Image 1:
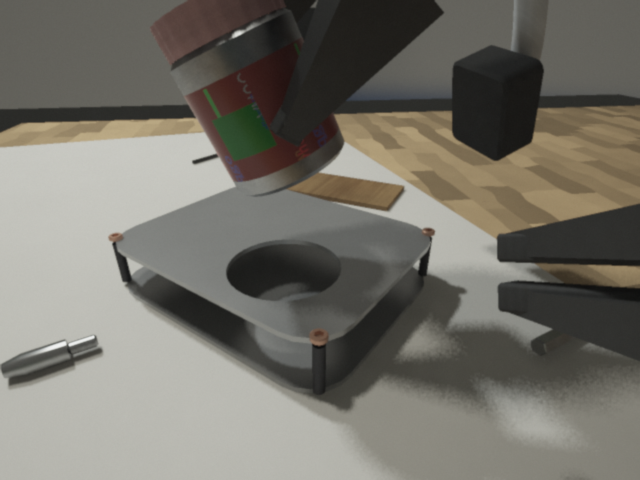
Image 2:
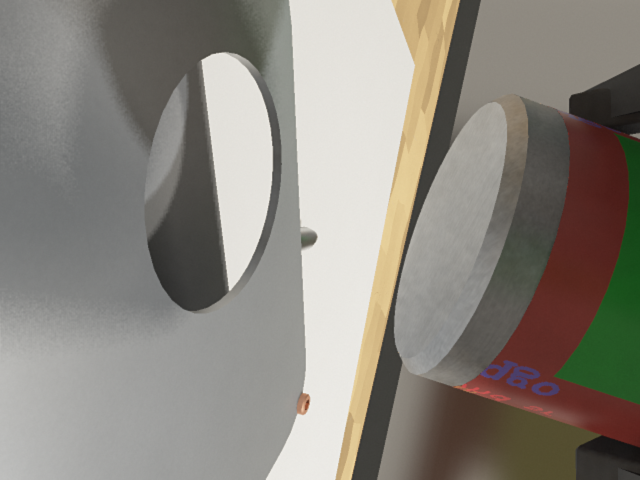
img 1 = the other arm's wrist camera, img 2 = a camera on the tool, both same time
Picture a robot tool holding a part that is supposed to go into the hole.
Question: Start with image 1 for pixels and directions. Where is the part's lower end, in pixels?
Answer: (292, 168)
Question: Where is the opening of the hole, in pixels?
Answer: (284, 266)
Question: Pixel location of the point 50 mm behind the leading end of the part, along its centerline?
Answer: (232, 45)
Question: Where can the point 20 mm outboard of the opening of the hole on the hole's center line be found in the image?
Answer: (282, 227)
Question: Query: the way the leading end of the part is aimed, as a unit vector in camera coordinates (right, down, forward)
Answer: [0.40, 0.80, 0.45]
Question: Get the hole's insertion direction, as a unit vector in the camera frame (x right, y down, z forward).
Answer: [0.00, 0.88, 0.47]
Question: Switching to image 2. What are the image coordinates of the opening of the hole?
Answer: (227, 187)
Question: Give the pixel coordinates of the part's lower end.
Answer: (442, 230)
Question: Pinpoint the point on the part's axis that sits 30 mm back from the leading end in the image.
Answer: (607, 286)
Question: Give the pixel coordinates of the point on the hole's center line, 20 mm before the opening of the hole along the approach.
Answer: (318, 201)
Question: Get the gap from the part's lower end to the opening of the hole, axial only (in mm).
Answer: 44.9 mm
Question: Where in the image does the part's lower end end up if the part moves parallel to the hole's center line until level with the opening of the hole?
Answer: (208, 194)
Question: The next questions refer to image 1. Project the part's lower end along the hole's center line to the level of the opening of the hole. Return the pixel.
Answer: (295, 261)
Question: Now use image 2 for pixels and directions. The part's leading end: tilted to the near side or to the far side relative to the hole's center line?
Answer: Near side
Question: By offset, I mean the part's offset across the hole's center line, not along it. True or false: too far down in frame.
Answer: True
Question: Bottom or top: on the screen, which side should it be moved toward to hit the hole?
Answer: top
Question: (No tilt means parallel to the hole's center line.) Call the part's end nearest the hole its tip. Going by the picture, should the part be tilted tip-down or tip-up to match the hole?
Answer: tip-down
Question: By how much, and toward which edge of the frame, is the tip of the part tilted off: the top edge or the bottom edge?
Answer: 10° toward the top edge
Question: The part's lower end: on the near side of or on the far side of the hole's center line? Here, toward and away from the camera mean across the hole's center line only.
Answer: Near side
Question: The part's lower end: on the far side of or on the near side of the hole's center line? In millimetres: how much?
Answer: Near side, 6.5 mm
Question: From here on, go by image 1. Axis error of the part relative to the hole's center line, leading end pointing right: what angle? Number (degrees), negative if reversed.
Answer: 24
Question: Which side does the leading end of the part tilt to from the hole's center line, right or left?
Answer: Right
